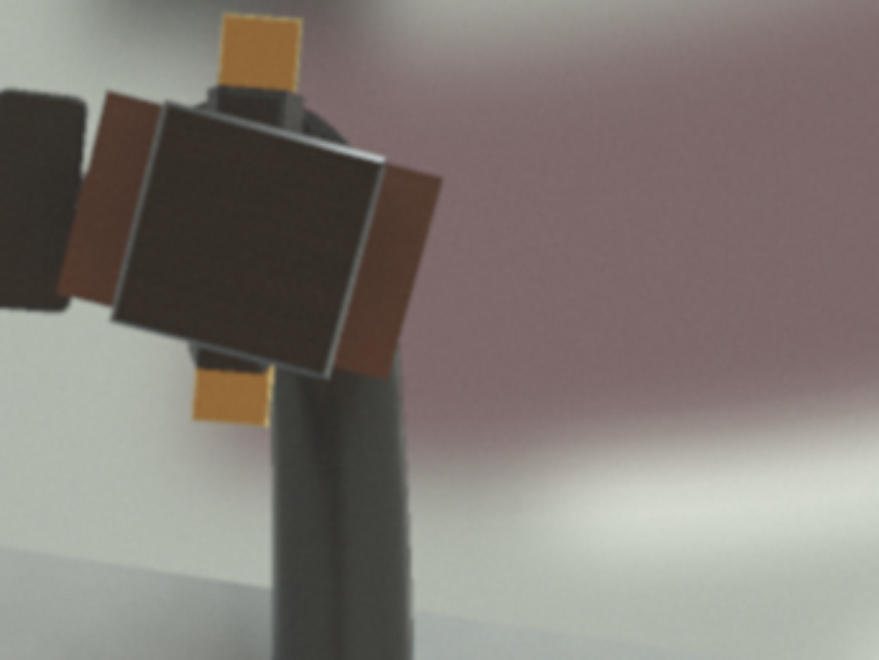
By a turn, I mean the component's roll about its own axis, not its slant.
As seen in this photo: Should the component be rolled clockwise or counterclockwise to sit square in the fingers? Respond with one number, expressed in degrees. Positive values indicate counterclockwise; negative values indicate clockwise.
10.0
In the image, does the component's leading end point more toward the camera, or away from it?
Toward
